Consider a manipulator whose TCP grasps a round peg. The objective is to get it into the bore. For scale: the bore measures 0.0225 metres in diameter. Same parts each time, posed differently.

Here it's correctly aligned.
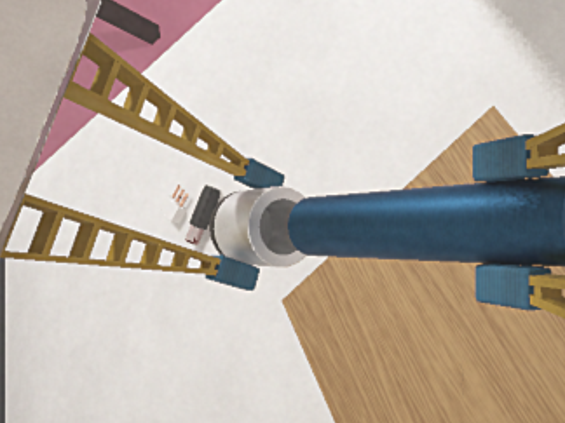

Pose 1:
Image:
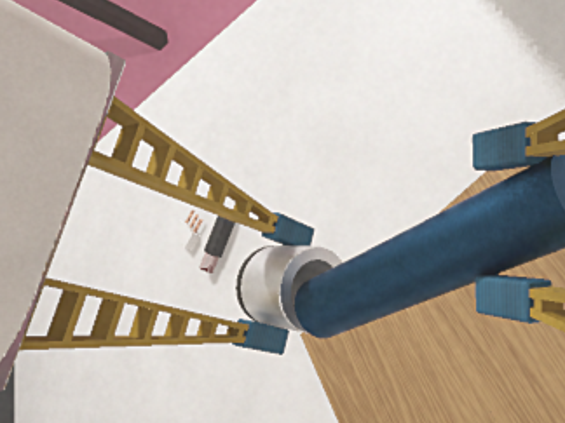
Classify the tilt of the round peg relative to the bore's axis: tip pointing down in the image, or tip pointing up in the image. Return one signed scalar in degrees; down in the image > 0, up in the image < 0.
20

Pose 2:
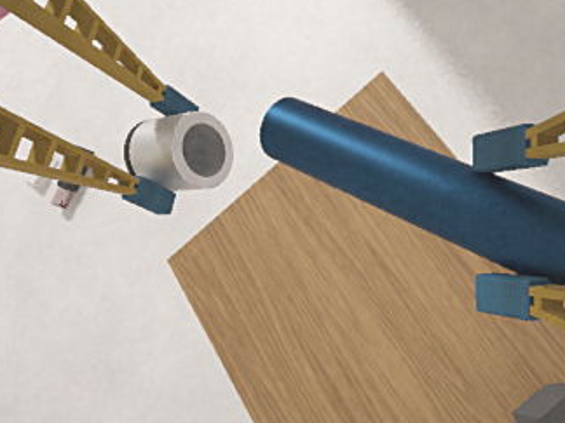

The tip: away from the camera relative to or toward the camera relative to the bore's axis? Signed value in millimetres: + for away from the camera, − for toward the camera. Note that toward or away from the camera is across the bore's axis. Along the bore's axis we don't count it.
-14

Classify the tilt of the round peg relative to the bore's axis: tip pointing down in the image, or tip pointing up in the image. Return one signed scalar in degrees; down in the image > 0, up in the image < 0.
-23

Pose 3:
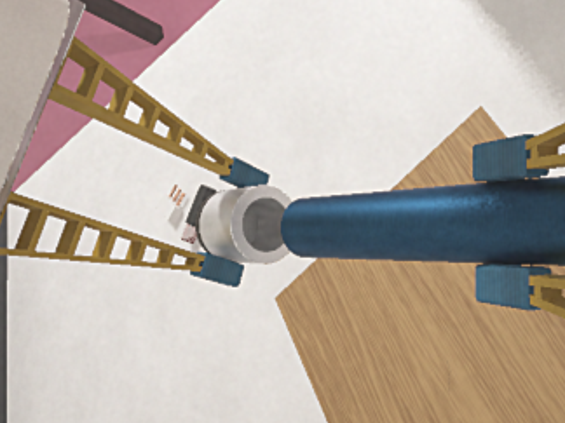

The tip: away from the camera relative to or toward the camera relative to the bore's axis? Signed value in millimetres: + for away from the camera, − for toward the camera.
-2

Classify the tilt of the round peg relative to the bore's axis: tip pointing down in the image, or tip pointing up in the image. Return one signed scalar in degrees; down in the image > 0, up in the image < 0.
0

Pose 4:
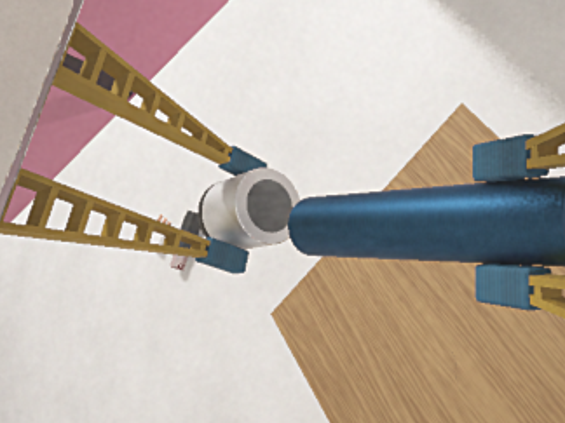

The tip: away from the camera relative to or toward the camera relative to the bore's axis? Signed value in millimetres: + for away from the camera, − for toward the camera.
-4

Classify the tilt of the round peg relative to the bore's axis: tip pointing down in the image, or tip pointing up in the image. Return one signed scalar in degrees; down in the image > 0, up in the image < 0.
-6

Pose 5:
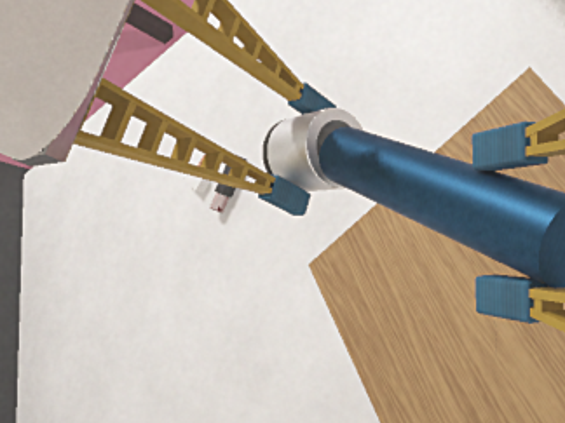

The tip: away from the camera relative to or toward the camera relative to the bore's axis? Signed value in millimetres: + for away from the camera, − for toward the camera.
-4

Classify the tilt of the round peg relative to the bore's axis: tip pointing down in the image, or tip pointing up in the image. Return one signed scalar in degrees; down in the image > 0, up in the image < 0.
-15

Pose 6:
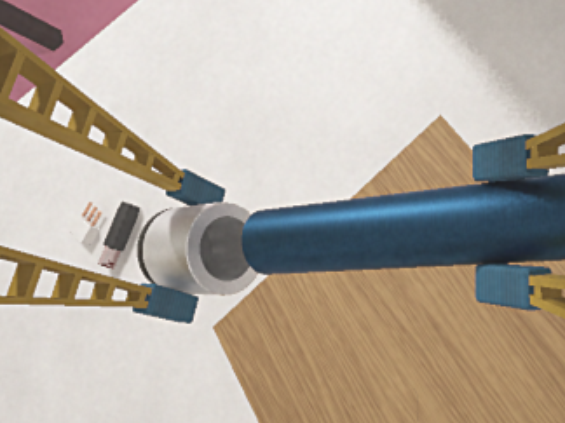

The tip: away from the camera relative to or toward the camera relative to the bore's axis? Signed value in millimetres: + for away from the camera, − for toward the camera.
6

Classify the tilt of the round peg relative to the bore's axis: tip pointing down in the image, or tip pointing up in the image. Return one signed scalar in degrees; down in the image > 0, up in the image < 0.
2

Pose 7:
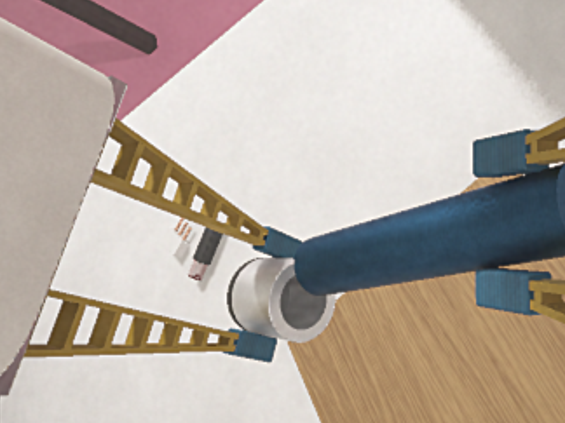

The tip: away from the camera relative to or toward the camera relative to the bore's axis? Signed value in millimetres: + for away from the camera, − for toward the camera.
-4

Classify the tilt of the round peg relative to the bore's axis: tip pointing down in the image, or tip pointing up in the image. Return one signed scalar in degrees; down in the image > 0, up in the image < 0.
9
